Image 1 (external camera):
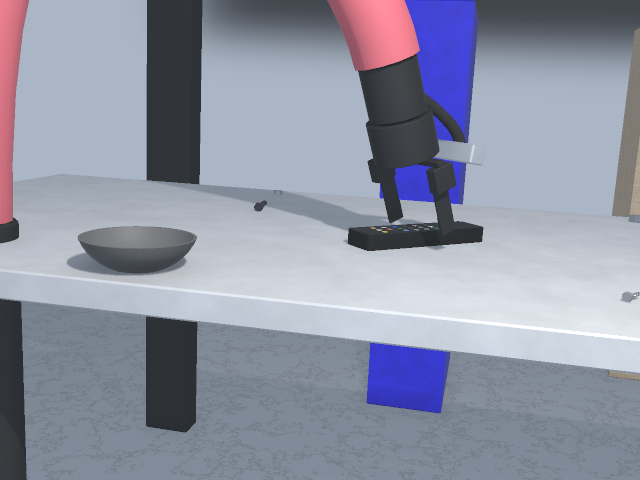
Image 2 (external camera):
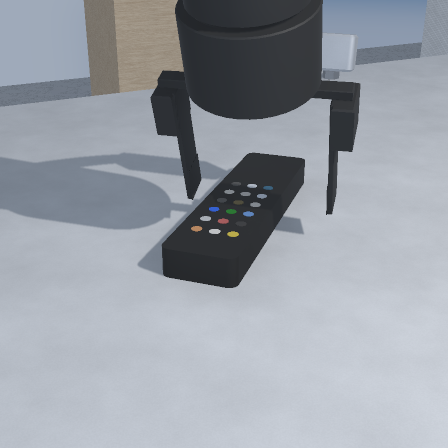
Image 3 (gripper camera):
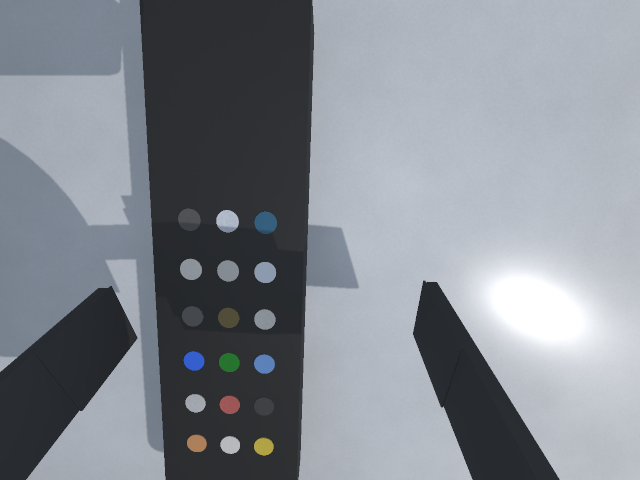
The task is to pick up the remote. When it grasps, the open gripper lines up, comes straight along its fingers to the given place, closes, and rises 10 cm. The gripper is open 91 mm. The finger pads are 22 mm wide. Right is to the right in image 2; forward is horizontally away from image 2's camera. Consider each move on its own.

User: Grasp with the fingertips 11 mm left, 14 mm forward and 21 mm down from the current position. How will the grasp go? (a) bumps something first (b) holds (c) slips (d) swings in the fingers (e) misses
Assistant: a

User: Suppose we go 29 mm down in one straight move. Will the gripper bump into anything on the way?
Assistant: Yes

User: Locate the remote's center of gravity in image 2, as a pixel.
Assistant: (243, 208)

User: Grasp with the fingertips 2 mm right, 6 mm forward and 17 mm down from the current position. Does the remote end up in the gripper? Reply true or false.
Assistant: true

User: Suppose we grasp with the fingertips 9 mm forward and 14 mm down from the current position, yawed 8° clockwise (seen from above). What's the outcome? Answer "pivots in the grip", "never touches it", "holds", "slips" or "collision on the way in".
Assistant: holds

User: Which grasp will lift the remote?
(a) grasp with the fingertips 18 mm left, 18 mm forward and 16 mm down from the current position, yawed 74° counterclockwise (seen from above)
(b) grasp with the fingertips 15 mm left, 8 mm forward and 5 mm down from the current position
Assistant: (b)

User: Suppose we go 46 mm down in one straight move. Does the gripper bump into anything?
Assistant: Yes

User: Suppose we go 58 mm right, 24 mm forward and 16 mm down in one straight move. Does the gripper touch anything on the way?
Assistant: Yes.

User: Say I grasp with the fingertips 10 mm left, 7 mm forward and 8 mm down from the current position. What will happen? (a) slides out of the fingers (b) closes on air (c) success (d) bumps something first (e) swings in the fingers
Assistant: c
